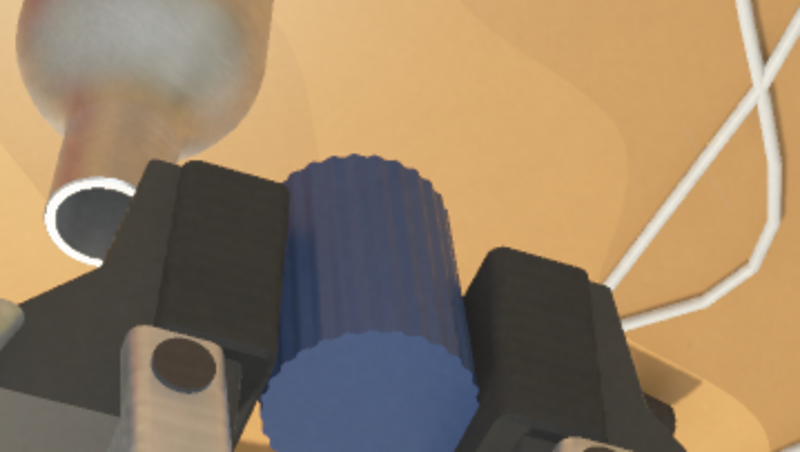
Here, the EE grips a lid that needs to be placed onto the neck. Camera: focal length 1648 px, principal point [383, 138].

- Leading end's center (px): [352, 231]
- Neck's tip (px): [104, 224]
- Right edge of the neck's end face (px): [164, 232]
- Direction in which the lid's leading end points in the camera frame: [-0.08, -0.60, 0.80]
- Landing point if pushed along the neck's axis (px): [355, 161]
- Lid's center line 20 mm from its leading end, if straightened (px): [345, 403]

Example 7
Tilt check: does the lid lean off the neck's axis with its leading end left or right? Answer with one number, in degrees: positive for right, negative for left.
-5

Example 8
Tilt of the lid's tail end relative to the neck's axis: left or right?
Right

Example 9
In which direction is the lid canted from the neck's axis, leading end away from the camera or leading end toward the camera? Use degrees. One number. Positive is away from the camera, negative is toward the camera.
+3

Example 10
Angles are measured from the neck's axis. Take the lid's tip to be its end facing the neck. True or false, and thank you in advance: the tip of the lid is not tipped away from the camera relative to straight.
False

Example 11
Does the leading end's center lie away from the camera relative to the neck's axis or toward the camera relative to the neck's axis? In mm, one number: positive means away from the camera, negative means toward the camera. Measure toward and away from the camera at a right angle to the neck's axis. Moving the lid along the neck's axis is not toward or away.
-11.9

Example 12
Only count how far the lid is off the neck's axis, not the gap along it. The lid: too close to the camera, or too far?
Too close
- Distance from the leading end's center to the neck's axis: 25.5 mm
